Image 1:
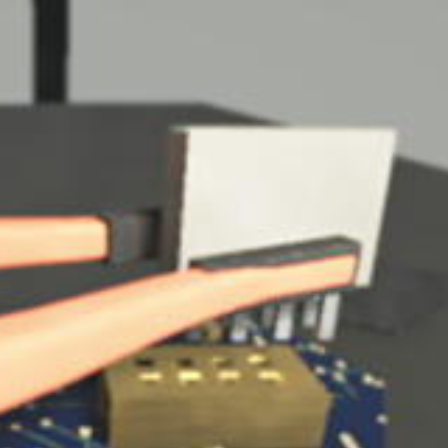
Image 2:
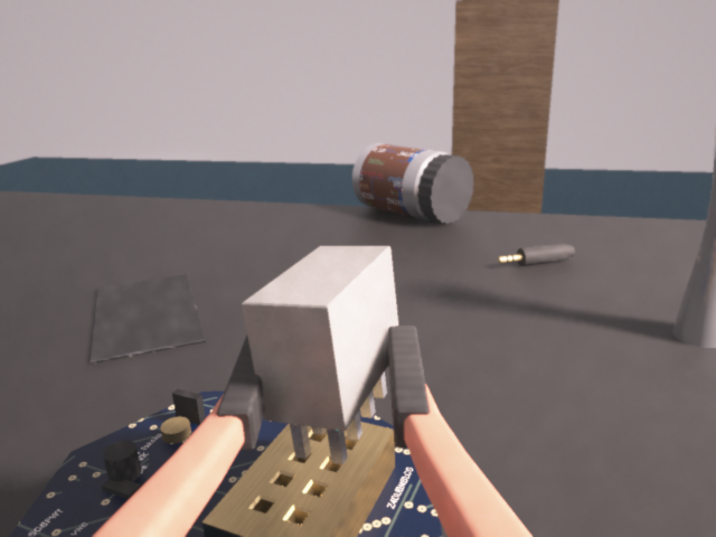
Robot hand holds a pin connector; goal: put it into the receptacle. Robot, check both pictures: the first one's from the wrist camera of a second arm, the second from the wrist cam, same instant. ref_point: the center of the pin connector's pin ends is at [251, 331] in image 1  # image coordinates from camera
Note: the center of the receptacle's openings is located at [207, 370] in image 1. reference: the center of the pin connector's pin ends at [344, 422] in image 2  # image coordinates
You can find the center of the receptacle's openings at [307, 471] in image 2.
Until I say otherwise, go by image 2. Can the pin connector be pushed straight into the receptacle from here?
Not yet. Swing the pin connector's top 5° right and 3° towards the camera, pivoting on its lower end. Twist it 2° clockwise, as seen from its top. Move the pin connector 8.6 mm left and 1.7 mm towards the camera. Then slide it straight in.

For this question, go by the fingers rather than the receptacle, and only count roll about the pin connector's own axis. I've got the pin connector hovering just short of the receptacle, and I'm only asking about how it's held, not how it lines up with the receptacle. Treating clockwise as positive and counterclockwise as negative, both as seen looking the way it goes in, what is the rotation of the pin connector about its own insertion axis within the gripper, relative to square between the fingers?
21°

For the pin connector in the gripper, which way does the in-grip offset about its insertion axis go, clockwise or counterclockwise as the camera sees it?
clockwise

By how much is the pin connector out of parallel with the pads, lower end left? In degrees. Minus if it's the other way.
-5

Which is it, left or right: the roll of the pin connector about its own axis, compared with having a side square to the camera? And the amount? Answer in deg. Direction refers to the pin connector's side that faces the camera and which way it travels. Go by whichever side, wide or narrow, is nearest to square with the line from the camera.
27° left
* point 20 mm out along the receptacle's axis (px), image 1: [219, 272]
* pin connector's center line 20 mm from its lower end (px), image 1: [264, 220]
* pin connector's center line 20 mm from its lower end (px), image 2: [332, 338]
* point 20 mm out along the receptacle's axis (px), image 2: [302, 393]
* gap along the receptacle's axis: 10.7 mm
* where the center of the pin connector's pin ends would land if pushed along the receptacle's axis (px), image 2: [346, 462]
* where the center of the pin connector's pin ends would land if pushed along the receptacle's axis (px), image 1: [243, 384]

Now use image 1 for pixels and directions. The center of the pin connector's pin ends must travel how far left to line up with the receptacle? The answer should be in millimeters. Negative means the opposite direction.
7.2

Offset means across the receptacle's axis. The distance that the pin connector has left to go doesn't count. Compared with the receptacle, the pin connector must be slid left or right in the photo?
Left
